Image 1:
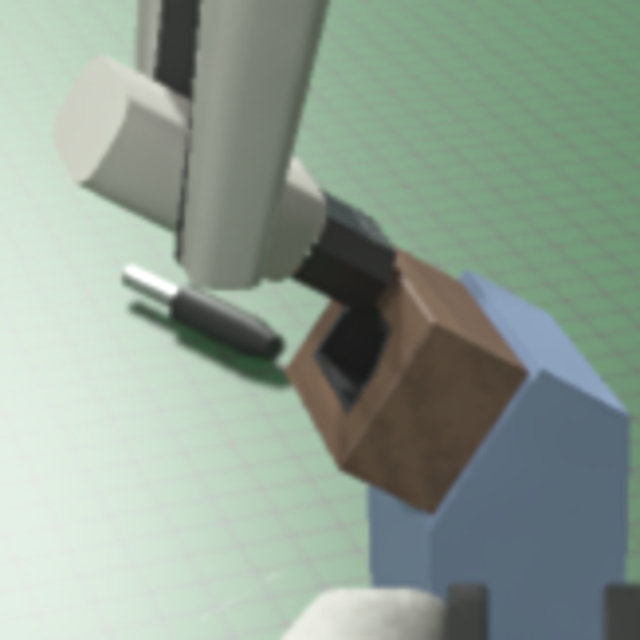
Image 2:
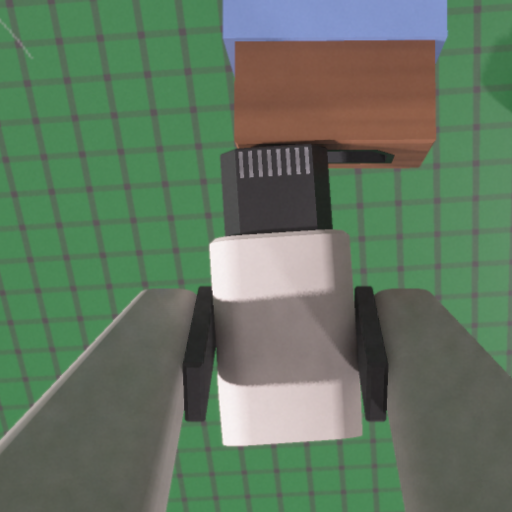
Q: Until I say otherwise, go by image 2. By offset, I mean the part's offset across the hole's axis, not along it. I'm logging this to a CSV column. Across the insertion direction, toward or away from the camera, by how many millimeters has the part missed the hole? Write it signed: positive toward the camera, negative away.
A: 8
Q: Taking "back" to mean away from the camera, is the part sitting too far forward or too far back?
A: too far forward
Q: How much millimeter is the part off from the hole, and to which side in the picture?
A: 8 mm to the left
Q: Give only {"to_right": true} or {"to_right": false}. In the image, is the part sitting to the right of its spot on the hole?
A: {"to_right": false}
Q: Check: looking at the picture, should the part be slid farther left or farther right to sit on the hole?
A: Farther right
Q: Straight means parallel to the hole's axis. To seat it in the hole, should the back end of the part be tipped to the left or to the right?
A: left
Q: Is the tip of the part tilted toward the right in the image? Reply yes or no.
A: no
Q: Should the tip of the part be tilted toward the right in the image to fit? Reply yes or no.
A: yes
